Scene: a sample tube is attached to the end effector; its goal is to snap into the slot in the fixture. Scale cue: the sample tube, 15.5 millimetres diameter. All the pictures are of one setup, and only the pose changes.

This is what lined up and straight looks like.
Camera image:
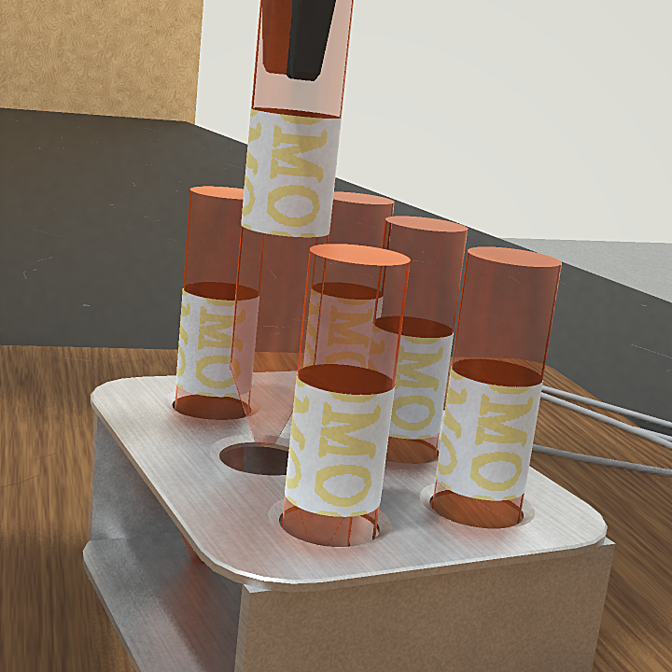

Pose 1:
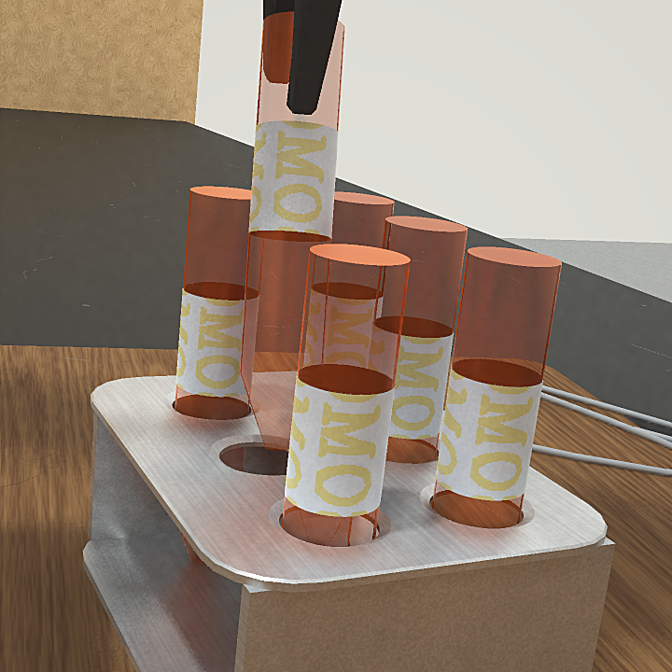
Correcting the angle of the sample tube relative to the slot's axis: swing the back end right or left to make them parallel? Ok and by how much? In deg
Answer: 2 deg right
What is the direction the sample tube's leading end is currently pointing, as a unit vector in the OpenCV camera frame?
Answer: [-0.06, 1.00, -0.03]

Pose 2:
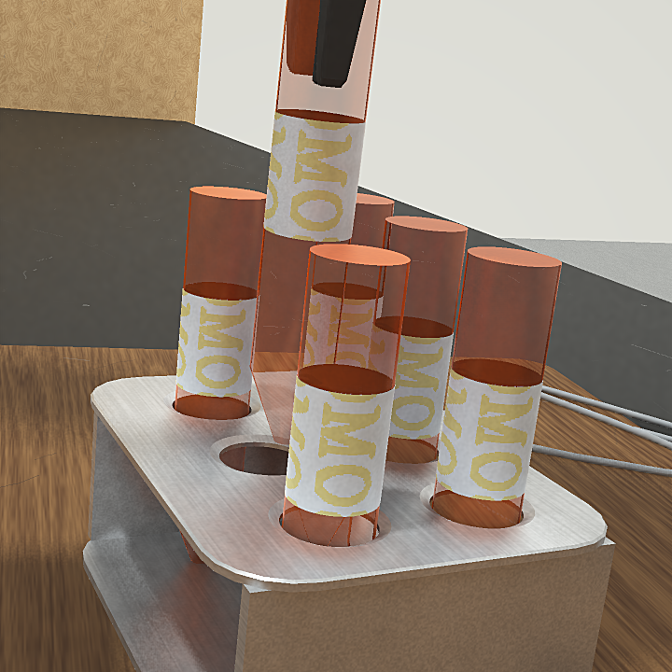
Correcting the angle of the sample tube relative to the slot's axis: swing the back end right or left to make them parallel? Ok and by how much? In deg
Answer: 1 deg left
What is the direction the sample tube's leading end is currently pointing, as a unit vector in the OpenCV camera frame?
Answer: [-0.12, 0.95, 0.30]

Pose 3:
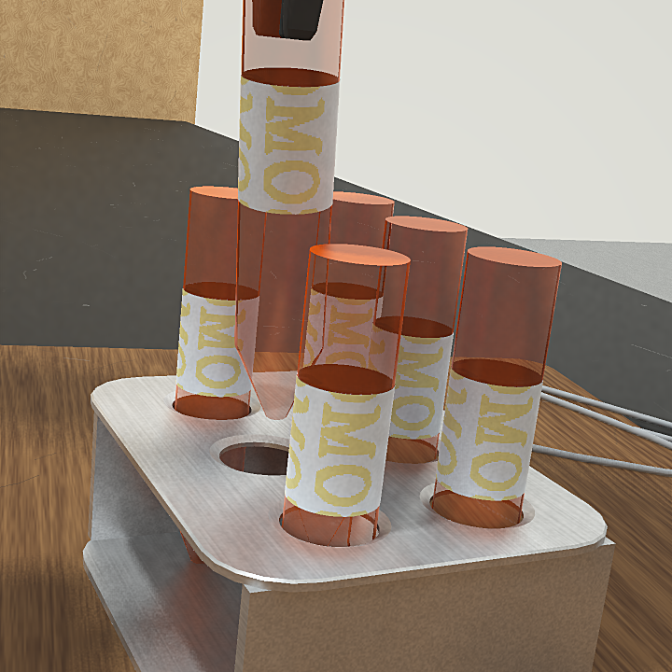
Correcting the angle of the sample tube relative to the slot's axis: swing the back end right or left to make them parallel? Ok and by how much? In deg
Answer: 3 deg right
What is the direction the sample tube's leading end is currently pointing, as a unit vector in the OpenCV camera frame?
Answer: [-0.06, 0.91, 0.41]

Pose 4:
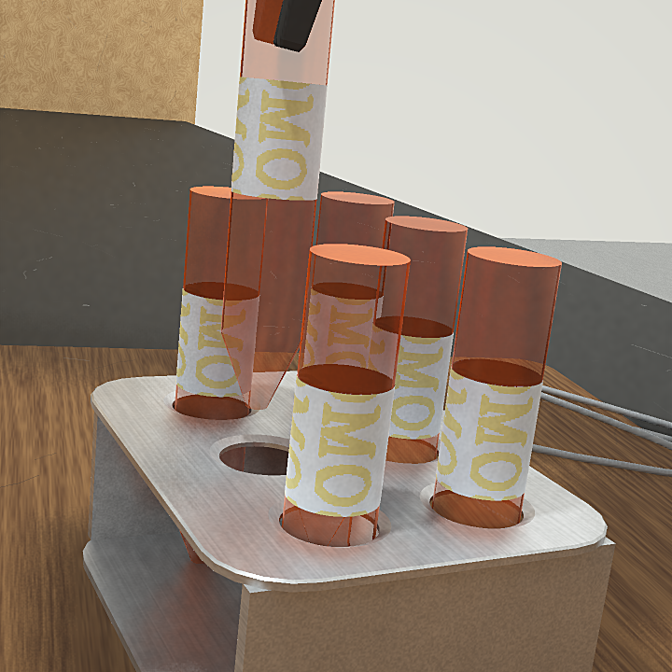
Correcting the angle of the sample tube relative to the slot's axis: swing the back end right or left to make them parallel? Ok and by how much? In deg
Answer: 0 deg
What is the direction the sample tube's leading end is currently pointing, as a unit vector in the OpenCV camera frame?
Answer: [-0.10, 0.97, 0.22]

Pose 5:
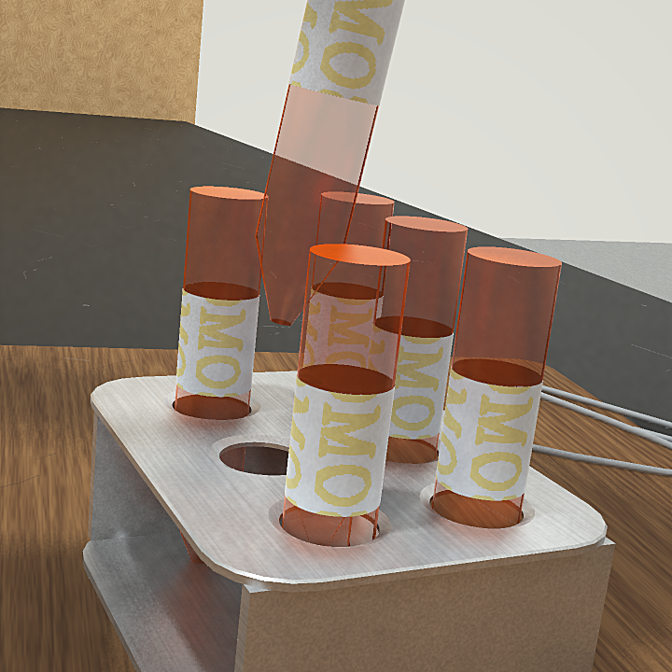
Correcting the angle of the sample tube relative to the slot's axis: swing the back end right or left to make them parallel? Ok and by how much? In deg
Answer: 7 deg left
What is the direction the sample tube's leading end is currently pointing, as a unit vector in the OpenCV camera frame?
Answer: [-0.23, 0.95, 0.23]
